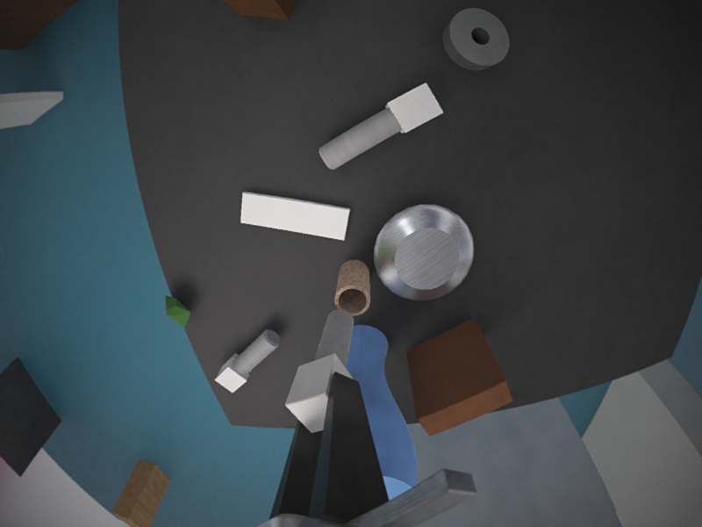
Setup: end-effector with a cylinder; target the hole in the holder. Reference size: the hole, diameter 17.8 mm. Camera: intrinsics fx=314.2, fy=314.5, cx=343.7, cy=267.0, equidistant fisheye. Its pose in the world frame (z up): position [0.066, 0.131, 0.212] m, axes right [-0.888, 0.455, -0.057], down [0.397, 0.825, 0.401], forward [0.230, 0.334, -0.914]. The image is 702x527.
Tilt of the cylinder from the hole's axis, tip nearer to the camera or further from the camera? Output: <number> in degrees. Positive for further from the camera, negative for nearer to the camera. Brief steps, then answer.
If it were straight, the cylinder would be seen about 33° from end-on
It's seen about 33° from end-on
Its tail end leans 33 - 33 = 0°
Answer: 0
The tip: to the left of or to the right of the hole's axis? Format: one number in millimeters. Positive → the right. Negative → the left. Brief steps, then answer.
Tip at (340, 319), hole at (352, 301)
Gap along the axis ≈ 5.3 mm
Pushed straight in, it lands at (341, 315)
Its miss has a component of 9.7 px to the left
Scale that way ≈ 1.58 px/mm
Offset = 9.7 / 1.58 = 6.1 mm
Answer: -6.1
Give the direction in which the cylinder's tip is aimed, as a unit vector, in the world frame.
[-0.04, 0.04, -1.00]
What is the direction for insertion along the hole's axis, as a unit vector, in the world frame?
[0.00, 0.00, -1.00]
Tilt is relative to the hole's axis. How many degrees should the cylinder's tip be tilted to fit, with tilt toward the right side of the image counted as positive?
-3°
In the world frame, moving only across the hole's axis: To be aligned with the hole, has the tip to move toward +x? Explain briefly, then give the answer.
Move to the right ≈ 6.2 mm, along [-0.85, 0.52, 0.00]
Move further from the camera ≈ -11.1 mm, along [0.52, 0.85, 0.00]
x: 6.2 × -0.85 + -11.1 × 0.52 = -11.0 mm
Answer: no
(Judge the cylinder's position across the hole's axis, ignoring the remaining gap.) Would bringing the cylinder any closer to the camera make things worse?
No
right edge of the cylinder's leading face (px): (351, 320)
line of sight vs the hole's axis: 30 deg
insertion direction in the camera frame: [0.06, -0.40, 0.91]
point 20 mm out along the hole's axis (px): (351, 318)
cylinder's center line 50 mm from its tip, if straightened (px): (334, 373)
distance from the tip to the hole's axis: 12.7 mm
